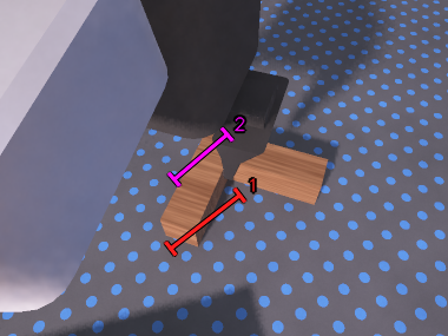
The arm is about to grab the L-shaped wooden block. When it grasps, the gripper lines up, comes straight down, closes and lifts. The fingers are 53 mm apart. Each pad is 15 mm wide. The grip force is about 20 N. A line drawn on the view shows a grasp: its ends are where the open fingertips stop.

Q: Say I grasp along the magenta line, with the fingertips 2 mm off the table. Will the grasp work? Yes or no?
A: No
